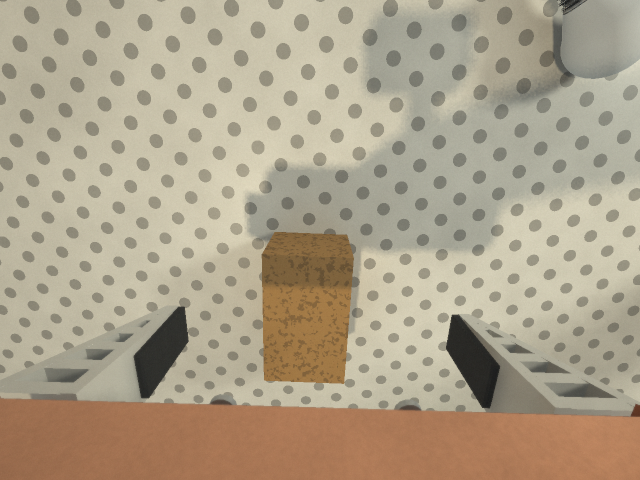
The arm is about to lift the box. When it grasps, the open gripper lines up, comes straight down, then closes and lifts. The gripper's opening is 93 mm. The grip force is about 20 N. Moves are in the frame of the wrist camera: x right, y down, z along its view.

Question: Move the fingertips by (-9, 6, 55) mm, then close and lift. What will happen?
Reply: It's held firmly, and lifts cleanly.

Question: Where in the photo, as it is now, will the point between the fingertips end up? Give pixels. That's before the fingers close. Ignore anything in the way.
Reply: (301, 308)

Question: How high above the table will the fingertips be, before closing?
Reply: 29 mm

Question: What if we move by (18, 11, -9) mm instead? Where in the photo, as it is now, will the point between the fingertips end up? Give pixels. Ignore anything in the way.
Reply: (372, 368)

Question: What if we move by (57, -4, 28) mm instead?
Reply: (446, 300)

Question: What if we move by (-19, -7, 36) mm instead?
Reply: (278, 290)
